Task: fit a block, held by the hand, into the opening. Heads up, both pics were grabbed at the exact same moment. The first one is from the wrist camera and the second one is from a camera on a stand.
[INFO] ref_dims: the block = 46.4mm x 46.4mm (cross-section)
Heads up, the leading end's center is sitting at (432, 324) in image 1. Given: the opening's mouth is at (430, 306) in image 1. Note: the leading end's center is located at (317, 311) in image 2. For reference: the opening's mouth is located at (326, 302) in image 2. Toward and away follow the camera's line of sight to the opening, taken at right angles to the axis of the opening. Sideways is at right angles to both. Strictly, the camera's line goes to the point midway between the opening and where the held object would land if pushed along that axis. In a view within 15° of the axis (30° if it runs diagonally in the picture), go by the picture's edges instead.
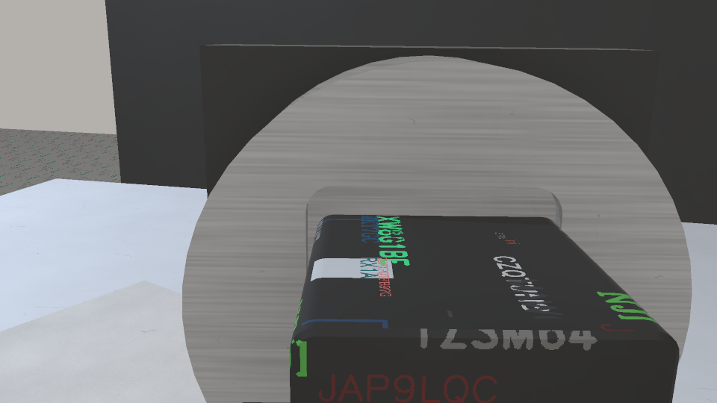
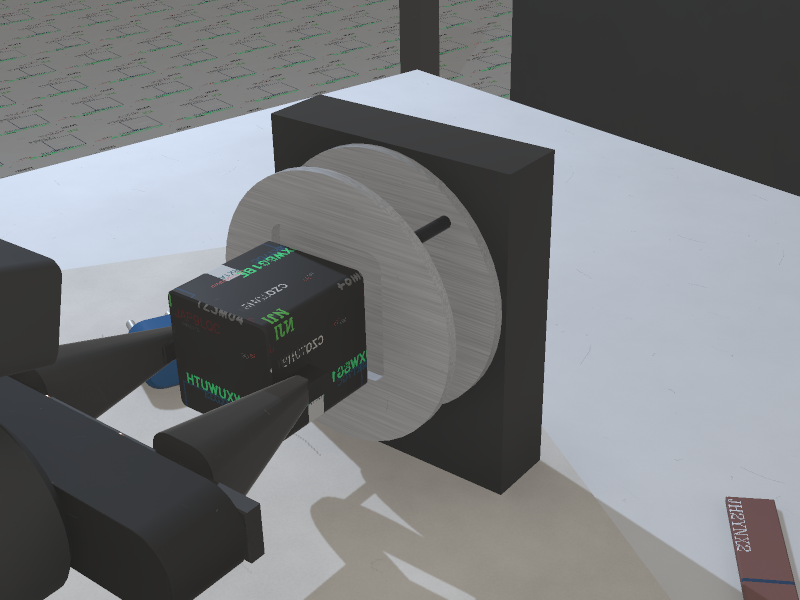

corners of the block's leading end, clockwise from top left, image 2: (267, 240), (363, 272), (367, 383), (276, 346)
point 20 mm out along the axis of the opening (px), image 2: (289, 324)
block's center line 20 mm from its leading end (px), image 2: (279, 334)
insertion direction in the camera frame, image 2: [0.61, -0.38, 0.69]
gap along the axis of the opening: 5 mm
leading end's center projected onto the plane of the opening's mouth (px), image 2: (327, 306)
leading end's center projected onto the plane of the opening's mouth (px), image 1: (429, 313)
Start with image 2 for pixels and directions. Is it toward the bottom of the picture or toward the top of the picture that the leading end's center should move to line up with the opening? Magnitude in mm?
1 mm up
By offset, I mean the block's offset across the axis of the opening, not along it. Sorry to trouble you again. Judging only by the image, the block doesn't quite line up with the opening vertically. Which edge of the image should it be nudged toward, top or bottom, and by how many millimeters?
Top, 1 mm
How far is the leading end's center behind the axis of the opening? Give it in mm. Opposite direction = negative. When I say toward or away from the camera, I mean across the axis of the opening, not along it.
1
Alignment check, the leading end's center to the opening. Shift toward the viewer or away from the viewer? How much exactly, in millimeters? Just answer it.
1 mm toward
